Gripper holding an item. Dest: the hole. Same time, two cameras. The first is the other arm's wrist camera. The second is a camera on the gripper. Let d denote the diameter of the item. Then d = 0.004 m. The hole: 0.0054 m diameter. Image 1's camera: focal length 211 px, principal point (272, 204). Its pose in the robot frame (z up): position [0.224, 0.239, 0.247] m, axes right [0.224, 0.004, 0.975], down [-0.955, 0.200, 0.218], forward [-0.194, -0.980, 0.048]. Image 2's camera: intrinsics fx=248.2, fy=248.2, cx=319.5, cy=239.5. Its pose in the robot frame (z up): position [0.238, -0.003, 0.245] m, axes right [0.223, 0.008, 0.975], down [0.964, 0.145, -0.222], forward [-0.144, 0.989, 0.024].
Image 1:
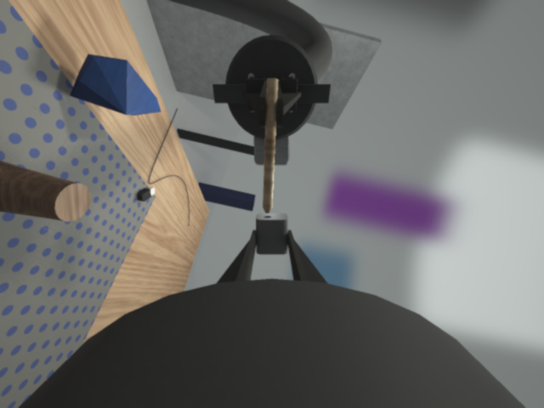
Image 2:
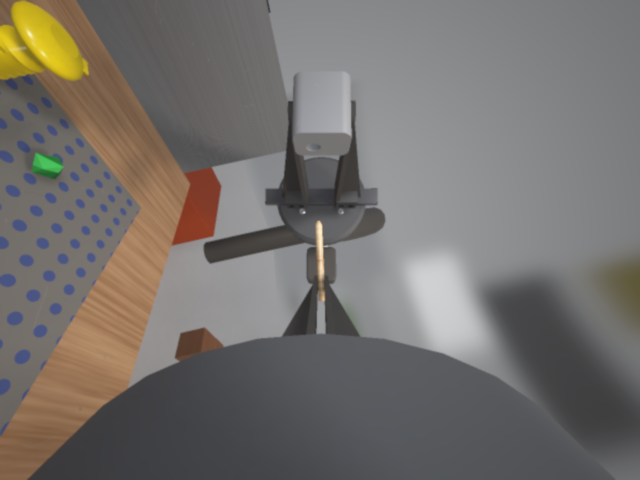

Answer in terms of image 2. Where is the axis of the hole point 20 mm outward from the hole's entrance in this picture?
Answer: (313, 193)

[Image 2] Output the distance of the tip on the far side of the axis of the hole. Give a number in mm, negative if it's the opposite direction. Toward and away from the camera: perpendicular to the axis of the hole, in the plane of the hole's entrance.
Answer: +59

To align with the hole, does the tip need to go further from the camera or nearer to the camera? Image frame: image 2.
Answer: Nearer

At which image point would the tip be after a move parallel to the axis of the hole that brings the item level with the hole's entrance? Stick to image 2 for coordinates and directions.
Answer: (318, 194)

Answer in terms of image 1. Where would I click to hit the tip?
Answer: (267, 212)

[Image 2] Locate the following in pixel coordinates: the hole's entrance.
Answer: (313, 147)

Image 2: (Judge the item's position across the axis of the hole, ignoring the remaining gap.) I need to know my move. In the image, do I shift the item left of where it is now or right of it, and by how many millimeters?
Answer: Left of it, 3 mm

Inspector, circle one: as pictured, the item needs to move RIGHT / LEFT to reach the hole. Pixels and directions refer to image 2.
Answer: Left

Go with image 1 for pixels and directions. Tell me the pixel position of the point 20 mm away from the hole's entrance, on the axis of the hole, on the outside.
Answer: (267, 189)

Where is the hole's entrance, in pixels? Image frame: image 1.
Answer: (267, 216)

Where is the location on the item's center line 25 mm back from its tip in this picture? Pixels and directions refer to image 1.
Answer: (269, 152)

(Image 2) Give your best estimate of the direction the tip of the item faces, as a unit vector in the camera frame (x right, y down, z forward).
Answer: [-0.04, -1.00, 0.08]

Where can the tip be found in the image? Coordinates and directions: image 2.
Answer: (318, 221)

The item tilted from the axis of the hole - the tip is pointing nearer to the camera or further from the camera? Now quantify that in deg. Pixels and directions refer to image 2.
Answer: Nearer, 4°

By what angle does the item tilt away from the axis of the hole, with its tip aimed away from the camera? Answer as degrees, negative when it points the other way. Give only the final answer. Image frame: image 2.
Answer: -4

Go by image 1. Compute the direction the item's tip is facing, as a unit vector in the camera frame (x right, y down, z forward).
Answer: [-0.04, 0.96, 0.27]

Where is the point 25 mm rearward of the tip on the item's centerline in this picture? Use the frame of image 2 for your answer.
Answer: (320, 260)

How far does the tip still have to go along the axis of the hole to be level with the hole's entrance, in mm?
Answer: 18 mm

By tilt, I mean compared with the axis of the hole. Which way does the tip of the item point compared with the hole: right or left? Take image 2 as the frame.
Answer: Left

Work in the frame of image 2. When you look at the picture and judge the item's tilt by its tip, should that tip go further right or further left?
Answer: The tip should go further right.

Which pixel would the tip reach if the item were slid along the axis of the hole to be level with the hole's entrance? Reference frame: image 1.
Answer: (267, 252)

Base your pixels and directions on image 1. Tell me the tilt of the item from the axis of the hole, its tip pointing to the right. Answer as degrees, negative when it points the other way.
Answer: -2

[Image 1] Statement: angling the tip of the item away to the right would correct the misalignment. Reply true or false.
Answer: true

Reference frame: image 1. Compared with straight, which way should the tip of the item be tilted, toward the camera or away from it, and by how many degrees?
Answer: Toward the camera, 4°

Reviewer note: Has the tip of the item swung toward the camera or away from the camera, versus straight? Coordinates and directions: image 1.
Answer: The tip has swung 4° away from the camera.
